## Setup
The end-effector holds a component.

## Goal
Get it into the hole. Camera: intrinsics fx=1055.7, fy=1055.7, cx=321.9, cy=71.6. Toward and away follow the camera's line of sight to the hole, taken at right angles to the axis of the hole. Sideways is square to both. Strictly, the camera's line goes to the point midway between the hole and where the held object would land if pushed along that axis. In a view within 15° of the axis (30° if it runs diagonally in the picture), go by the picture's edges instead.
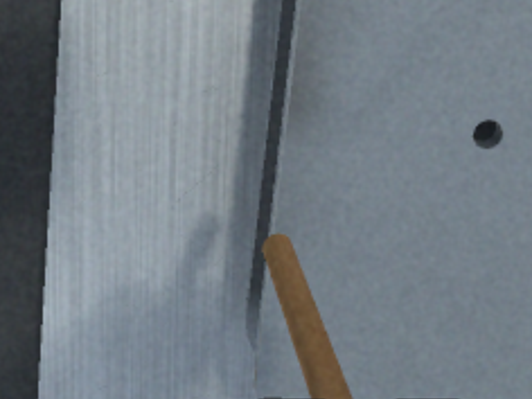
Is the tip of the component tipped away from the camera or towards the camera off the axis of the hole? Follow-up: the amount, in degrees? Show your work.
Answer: Tip at (277, 247)
30 mm back along its center line: (311, 343)
If it were straight, that would be at (296, 342)
The difference has a component of 8.3 px away from the camera
At about 6.54 px/mm, that's 8.3 / 6.54 = 1.3 mm
Its rear end leans asin(1.3 / 30) = 2° that way, so its tip points towards the camera
=> Towards, 2 degrees
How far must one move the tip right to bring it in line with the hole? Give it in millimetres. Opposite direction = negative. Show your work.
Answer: Tip at (277, 247), hole at (488, 134)
Gap along the axis ≈ 16.1 mm
Pushed straight in, it lands at (269, 208)
Its miss has a component of 228.7 px left
Scale that way ≈ 5.61 px/mm
Offset = 228.7 / 5.61 = 40.8 mm
=> 40.8
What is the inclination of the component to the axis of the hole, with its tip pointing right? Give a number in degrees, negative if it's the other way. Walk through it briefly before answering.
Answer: Tip at (277, 247)
30 mm back along its center line: (311, 343)
If it were straight, that would be at (296, 342)
The difference has a component of 12.5 px right
At about 7.35 px/mm, that's 12.5 / 7.35 = 1.7 mm
Its rear end leans asin(1.7 / 30) = 3° that way, so its tip points left
=> -3
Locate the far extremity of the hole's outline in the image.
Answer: (493, 147)
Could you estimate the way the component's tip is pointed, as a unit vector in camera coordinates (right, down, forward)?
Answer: [-0.20, -0.28, 0.94]
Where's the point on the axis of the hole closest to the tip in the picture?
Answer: (515, 166)
